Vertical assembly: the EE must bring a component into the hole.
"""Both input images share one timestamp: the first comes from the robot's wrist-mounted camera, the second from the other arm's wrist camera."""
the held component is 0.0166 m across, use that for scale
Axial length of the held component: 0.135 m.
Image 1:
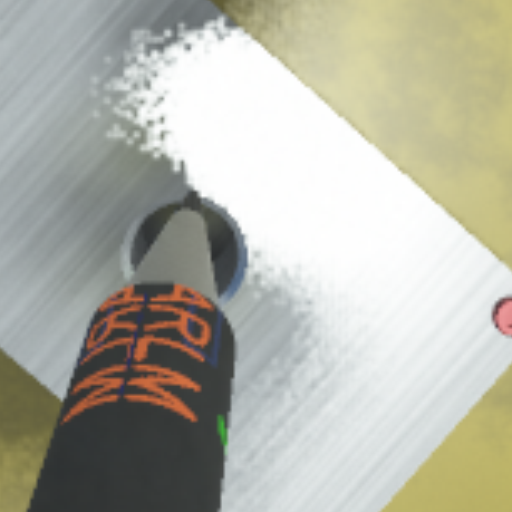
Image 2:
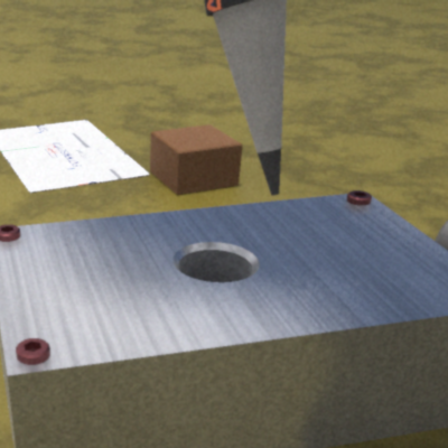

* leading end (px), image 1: x=193, y=194
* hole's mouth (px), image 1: x=184, y=257
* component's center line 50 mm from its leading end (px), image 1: x=144, y=423
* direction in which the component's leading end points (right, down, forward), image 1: [0.03, -0.35, 0.94]
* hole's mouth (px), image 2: x=215, y=261
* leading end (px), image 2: x=275, y=194
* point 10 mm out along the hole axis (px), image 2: x=219, y=222
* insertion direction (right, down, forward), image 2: [0.01, 0.83, 0.55]
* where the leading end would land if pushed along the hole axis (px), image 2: x=263, y=279
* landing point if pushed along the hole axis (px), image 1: x=194, y=176
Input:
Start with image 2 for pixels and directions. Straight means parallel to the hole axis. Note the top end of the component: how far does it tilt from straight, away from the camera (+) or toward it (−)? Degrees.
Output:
13°
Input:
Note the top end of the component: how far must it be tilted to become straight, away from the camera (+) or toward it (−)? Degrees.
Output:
-13°
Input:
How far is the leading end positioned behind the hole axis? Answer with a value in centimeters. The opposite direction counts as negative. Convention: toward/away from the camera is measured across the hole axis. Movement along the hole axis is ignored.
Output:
-0.7
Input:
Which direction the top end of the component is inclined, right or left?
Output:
It is inclined to the left.
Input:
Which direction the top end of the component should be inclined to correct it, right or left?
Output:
It should be inclined to the right.
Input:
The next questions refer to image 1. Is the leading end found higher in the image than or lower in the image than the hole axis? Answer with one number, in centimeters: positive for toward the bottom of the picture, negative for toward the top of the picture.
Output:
-1.3
